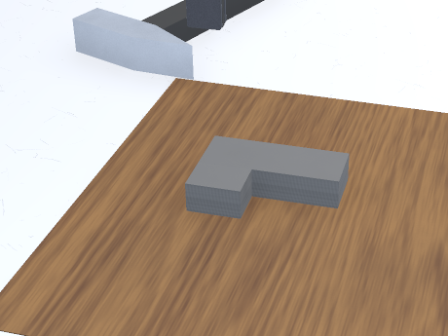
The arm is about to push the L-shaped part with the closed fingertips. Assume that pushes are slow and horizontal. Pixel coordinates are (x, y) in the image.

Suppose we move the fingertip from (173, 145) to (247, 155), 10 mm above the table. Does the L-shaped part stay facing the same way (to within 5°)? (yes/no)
no

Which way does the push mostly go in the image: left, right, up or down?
right
